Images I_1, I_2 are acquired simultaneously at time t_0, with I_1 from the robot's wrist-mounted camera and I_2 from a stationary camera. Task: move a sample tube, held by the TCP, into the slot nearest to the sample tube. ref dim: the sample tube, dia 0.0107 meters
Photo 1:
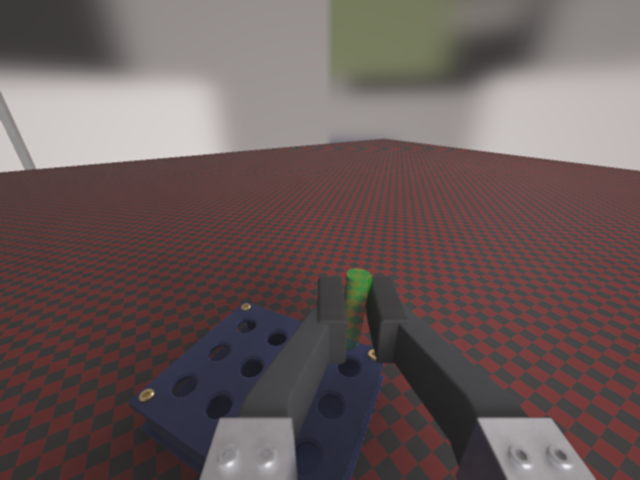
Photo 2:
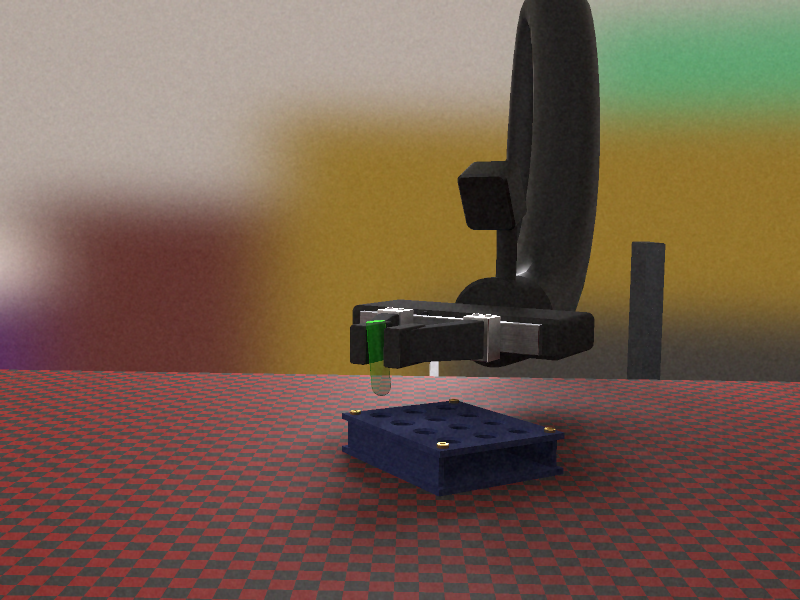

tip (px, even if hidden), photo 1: (346, 346)
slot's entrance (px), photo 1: (349, 365)
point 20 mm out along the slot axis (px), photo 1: (350, 336)
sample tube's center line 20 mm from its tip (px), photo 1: (352, 314)
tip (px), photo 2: (382, 395)
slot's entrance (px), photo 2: (381, 415)
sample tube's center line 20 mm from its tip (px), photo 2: (379, 359)
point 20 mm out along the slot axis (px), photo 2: (382, 379)
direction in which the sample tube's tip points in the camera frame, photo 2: [0.08, 1.00, 0.05]
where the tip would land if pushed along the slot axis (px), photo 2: (381, 416)
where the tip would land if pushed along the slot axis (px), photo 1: (346, 362)

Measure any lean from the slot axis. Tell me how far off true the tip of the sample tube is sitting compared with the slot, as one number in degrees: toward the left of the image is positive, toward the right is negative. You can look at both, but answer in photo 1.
6°

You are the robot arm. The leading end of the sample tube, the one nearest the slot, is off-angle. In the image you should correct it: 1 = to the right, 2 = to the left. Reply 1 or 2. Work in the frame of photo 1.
1

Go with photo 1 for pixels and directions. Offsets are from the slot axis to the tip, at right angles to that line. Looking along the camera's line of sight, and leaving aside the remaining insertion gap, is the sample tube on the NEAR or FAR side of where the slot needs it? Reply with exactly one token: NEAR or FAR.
FAR

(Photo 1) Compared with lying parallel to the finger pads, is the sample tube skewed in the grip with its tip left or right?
left

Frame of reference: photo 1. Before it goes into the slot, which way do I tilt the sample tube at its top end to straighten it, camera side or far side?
Camera side
